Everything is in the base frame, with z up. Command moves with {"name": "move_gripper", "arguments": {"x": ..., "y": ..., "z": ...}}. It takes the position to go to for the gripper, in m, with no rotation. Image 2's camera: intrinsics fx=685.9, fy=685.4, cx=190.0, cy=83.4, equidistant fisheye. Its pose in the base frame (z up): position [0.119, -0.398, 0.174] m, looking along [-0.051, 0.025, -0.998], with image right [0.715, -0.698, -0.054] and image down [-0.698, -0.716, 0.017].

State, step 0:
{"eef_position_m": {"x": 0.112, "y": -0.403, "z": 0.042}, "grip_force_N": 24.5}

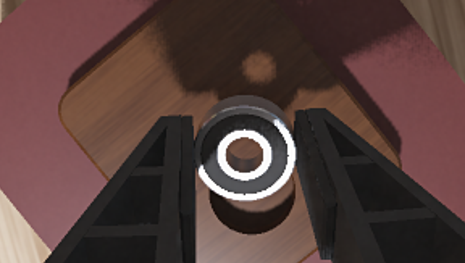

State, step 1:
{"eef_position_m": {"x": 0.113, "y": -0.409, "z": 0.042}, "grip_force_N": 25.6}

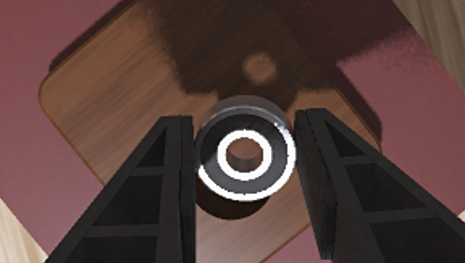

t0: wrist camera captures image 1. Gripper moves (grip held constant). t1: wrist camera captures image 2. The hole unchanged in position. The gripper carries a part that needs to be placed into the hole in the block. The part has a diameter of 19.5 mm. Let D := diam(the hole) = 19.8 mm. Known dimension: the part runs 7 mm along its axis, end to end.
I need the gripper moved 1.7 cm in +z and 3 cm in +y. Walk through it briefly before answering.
Now at {"x": 0.113, "y": -0.409, "z": 0.042}
Move by {"x": 0.000, "y": 0.030, "z": 0.017}
x: 0.113 + 0.000 = 0.113
y: -0.409 + 0.030 = -0.379
z: 0.042 + 0.017 = 0.059
Answer: {"name": "move_gripper", "arguments": {"x": 0.113, "y": -0.379, "z": 0.059}}

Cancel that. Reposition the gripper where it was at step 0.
{"name": "move_gripper", "arguments": {"x": 0.112, "y": -0.403, "z": 0.042}}
